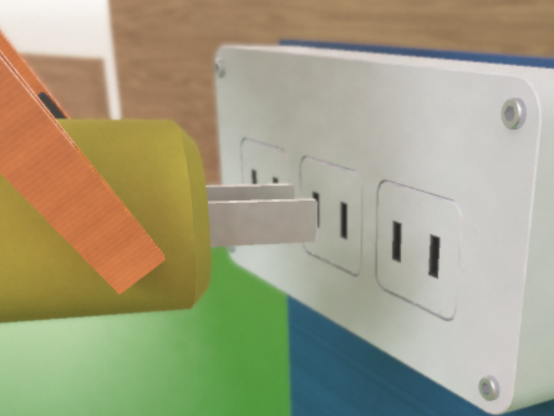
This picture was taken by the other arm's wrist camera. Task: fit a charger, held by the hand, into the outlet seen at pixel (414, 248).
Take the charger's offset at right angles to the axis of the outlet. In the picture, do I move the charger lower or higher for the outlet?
Move it lower in the picture.
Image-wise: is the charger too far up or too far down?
Too far up
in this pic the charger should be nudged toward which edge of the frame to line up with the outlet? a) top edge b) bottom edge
b
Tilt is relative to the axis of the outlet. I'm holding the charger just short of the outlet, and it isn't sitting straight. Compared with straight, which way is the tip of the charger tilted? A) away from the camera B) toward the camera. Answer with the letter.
B
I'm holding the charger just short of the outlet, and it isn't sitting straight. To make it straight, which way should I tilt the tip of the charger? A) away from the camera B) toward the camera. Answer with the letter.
A
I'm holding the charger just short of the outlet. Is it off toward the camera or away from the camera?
It's off toward the camera.
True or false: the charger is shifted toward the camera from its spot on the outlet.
True
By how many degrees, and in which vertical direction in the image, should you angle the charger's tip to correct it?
4.4° up
